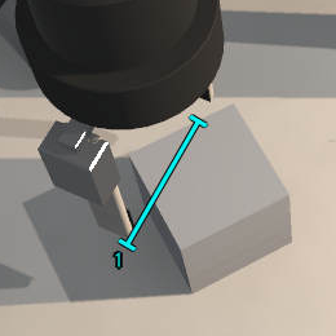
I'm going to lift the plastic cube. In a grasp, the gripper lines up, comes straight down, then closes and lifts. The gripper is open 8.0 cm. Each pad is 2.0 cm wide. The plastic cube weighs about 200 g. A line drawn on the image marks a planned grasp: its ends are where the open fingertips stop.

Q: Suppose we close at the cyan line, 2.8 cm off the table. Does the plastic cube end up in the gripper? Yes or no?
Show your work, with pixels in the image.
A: Open fingertips: (127, 244) and (198, 121)
Way in: clear.
The fingers overlap it by 3.2 cm from their tips.
They meet a corner or a slope.
That's too steep for friction to hold.
Answer: No
